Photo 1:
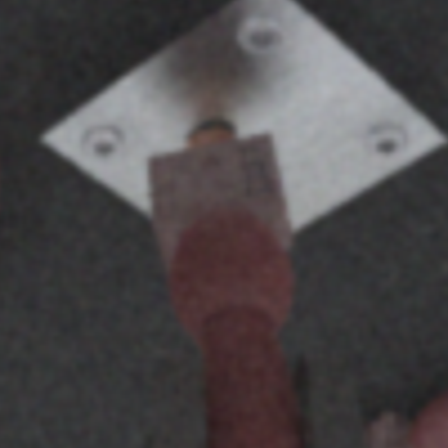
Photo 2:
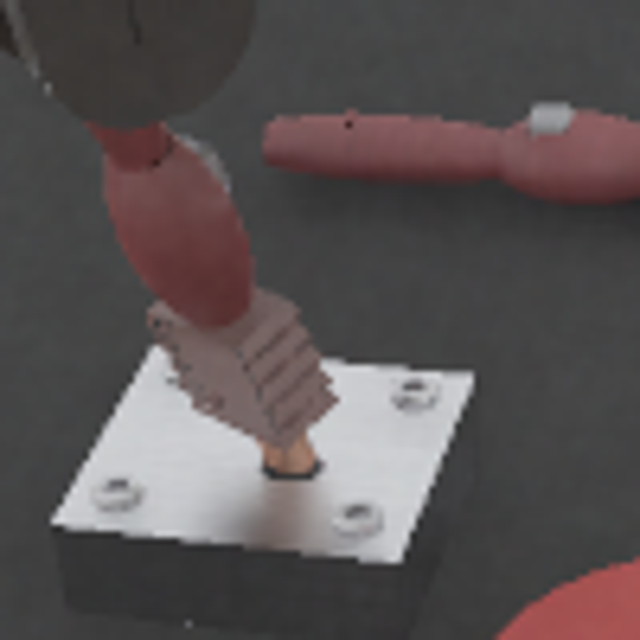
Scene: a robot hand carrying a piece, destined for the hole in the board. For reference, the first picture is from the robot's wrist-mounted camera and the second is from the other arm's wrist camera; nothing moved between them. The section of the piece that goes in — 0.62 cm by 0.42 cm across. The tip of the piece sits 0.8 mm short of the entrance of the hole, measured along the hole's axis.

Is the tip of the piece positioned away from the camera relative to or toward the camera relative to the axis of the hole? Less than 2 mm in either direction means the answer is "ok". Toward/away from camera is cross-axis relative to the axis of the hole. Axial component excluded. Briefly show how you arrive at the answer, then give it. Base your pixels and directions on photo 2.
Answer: Photo 2: tip at (292, 458), hole at (291, 466)
Photo 1: tip at (211, 143), hole at (210, 137)
Let g be the gap along the axis, d the offset away from photo 2's camera, and s the offset to the right in photo 2
s ≈ 0.2 mm
In photo 2 it looks 0.8 mm out along the axis: 0.82 g + 0.57 d = 0.8
In photo 1 it looks 0.1 mm across the axis (right is positive): 0.87 d - 0.49 s = 0.1
Solving: g = 0.8 mm, d = 0.2 mm
Answer: ok
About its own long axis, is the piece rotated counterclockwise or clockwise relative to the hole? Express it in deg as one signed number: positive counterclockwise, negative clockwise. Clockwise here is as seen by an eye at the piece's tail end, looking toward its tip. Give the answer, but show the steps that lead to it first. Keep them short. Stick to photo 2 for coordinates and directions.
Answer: Across its tip, its midline runs from (278, 471) to (305, 446)
Matched to the hole, that would run from (287, 472) to (296, 444)
So it's rolled about 32° clockwise
Answer: -32
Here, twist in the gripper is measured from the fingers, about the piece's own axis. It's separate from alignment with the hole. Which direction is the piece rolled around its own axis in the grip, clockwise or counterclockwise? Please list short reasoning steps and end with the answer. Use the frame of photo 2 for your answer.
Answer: Across its tip, its midline runs from (278, 471) to (305, 446)
Square in the fingers, that would run from (275, 469) to (308, 447)
So it's rolled about 14° counterclockwise
Answer: Counterclockwise
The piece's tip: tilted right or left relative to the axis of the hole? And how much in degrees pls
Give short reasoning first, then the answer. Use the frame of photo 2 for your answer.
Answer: Tip at (292, 458)
30 mm back along its center line: (183, 236)
If it were straight, that would be at (265, 204)
The difference has a component of 84.7 px left
At about 10.33 px/mm, that's 84.7 / 10.33 = 8.2 mm
Its tail end leans asin(8.2 / 30) = 16° that way, so its tip points right
Answer: Right, 16°
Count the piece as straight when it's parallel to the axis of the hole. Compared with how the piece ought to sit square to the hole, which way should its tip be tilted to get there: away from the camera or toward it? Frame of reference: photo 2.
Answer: Toward it
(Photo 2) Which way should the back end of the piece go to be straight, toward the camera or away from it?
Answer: Away from the camera, by 5°.
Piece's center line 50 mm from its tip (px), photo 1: (245, 387)
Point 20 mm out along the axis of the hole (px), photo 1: (213, 258)
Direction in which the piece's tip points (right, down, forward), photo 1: [0.00, -0.62, 0.79]
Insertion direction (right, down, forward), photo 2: [0.02, 0.73, 0.68]
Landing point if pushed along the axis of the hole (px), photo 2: (292, 465)
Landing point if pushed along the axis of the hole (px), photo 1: (211, 139)
